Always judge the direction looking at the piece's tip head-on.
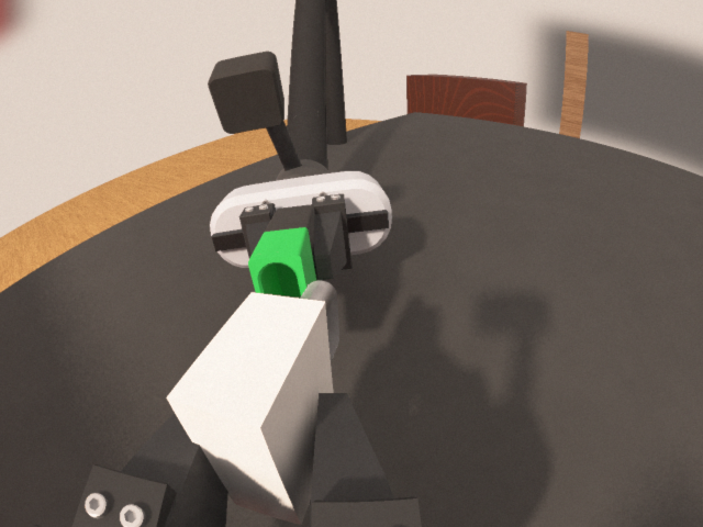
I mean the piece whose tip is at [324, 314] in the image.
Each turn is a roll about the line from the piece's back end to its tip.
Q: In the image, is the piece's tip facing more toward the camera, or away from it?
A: away

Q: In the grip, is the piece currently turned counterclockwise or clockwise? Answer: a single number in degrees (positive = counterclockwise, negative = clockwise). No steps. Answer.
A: -2
